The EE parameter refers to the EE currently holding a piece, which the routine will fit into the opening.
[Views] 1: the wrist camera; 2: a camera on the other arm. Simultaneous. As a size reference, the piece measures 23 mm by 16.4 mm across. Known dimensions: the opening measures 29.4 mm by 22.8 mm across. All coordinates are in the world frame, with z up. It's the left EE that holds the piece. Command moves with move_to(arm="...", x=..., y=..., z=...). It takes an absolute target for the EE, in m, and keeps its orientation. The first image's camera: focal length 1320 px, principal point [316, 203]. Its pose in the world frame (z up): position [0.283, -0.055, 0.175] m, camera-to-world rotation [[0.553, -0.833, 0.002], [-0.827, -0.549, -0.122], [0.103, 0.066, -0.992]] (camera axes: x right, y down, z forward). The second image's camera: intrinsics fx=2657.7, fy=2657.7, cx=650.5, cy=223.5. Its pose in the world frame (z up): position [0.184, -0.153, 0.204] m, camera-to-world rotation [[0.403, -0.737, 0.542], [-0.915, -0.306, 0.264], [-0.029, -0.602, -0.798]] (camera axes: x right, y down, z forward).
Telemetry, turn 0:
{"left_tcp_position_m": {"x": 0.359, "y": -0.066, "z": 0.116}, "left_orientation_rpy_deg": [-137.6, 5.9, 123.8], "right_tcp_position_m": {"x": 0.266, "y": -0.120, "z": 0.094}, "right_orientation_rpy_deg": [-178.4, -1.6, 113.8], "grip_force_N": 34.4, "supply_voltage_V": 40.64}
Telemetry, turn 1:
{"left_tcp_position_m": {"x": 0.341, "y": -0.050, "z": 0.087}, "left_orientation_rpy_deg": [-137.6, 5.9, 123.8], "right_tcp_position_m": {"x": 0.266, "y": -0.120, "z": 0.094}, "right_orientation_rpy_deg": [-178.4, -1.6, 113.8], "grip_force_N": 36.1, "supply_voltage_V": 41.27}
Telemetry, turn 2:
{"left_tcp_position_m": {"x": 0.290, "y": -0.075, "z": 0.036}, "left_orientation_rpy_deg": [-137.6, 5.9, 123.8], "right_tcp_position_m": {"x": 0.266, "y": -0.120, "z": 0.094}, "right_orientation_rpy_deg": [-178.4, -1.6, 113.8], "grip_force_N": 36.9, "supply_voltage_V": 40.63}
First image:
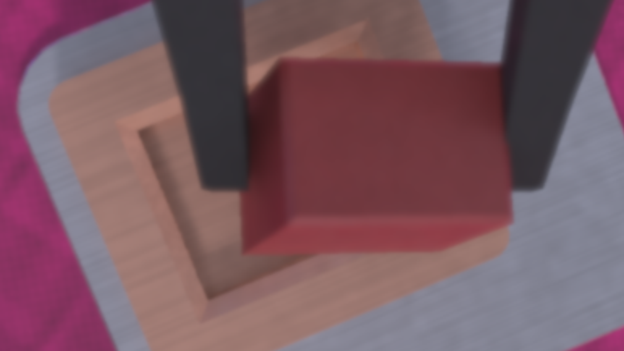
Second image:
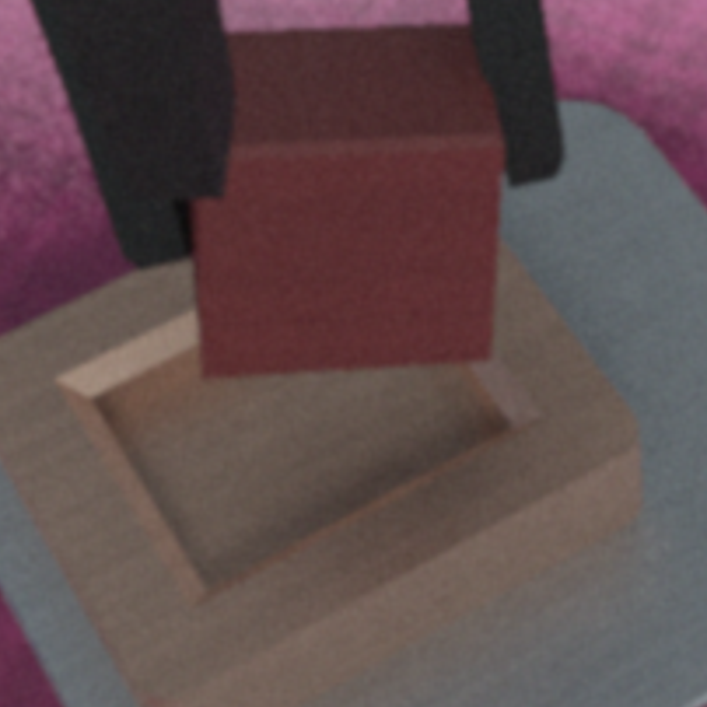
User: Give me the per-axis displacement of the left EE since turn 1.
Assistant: {"x": -0.051, "y": -0.025, "z": -0.051}

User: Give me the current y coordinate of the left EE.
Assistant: -0.075 m
